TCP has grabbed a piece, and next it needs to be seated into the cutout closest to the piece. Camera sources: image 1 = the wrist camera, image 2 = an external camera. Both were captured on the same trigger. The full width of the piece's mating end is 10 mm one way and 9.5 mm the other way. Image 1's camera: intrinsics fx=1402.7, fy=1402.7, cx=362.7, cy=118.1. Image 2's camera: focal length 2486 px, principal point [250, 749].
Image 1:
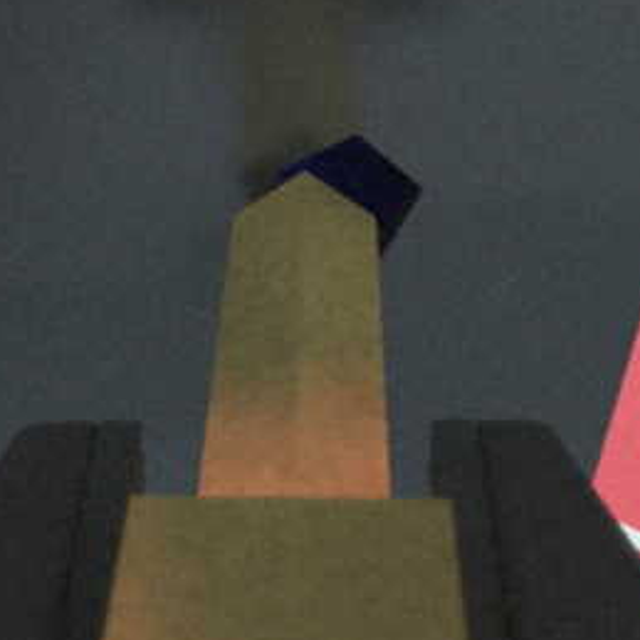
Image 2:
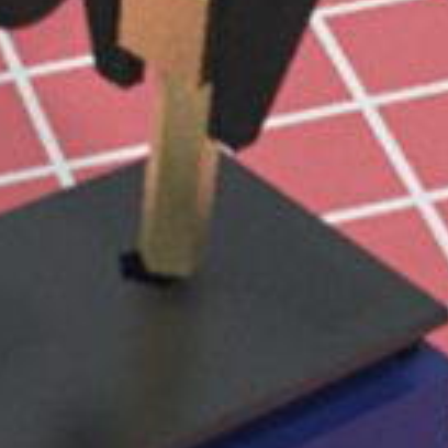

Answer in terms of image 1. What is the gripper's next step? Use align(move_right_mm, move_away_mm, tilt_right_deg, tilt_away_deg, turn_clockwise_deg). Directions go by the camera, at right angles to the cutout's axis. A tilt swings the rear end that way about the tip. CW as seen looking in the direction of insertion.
align(3.1, -0.9, 1, 2, 7)

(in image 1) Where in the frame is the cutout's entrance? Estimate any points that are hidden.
[346, 201]

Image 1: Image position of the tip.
[304, 236]

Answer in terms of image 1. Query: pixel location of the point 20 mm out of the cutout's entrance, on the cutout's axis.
[357, 377]

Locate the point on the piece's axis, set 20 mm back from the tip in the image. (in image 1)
[297, 414]

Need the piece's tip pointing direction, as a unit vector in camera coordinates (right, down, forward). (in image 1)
[-0.02, -0.45, 0.89]

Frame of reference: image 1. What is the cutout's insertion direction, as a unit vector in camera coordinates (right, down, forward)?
[-0.04, -0.47, 0.88]

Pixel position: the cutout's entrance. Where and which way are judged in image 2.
[150, 267]

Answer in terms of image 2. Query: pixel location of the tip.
[171, 257]

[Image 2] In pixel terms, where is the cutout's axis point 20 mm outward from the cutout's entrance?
[161, 150]

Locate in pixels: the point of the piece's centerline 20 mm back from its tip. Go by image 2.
[183, 142]

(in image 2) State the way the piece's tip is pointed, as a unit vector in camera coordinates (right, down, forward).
[-0.11, 0.68, 0.73]

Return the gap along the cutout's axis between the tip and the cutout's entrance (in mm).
3

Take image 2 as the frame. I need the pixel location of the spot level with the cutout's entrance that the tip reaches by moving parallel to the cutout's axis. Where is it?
[169, 273]

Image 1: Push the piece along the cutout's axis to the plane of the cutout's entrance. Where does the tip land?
[304, 213]
